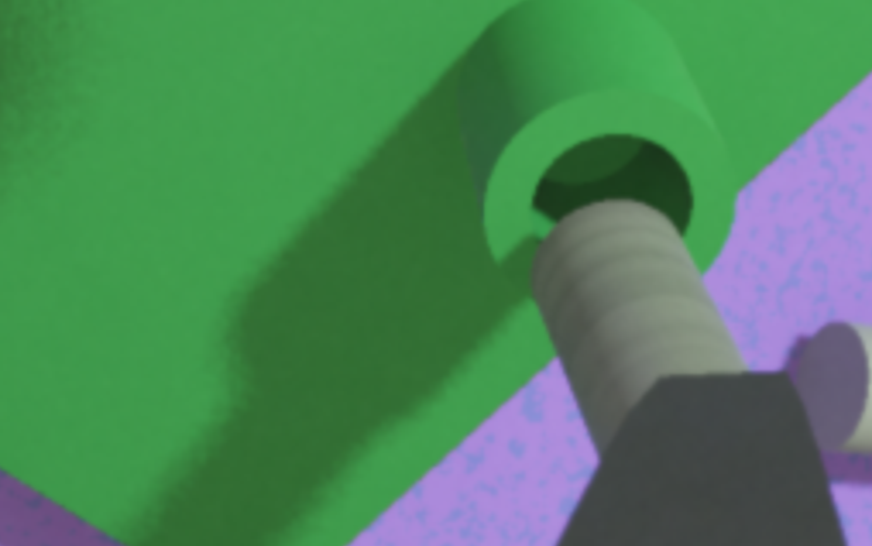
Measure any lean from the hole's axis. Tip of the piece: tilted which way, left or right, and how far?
3.3° to the left

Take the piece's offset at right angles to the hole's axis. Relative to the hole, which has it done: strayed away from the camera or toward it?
away

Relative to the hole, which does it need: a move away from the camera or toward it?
toward

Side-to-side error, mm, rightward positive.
-2 mm

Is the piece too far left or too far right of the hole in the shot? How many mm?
Left, 2 mm

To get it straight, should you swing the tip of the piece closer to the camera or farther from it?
farther

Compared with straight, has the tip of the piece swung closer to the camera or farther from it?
closer

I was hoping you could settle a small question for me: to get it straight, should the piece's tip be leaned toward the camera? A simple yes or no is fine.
No
